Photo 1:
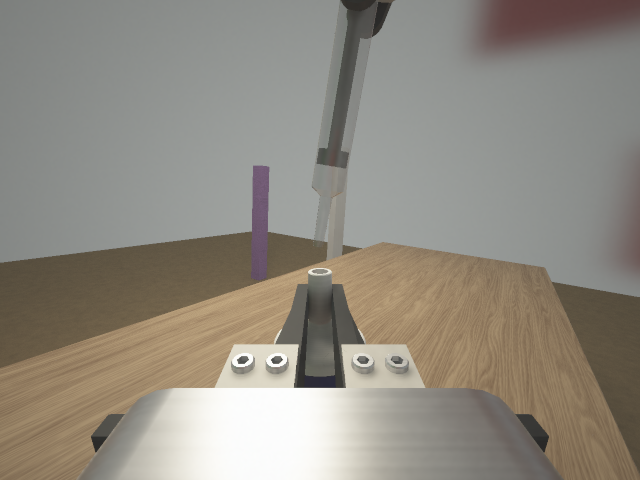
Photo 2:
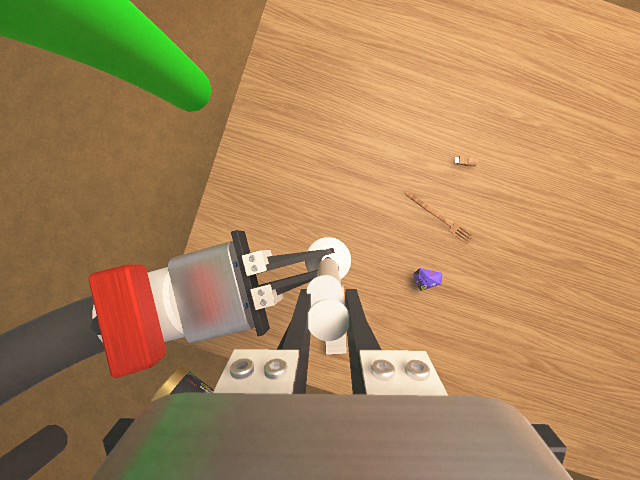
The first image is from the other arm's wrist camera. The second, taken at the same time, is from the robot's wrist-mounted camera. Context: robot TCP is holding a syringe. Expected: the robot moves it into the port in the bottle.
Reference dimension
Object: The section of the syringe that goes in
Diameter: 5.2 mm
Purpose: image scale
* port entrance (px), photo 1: (320, 271)
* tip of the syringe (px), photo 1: (318, 245)
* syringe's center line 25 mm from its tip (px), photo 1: (327, 187)
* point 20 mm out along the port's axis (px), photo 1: (320, 225)
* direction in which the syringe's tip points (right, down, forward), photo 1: [-0.16, 0.96, 0.24]
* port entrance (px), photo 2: (327, 261)
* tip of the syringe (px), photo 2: (328, 260)
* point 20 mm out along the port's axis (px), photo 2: (327, 262)
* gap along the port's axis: 11.1 mm
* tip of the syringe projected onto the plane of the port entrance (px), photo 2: (328, 260)
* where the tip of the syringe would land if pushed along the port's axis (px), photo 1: (318, 271)
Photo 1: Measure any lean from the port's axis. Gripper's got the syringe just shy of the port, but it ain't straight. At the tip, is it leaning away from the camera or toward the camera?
Away
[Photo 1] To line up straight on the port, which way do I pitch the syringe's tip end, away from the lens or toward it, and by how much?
Toward the lens, 3°
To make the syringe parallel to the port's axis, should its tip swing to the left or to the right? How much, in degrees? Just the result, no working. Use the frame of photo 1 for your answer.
right, 9°
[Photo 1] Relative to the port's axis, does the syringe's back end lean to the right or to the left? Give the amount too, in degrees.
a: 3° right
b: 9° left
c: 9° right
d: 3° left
c
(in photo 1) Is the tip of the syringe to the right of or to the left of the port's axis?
left
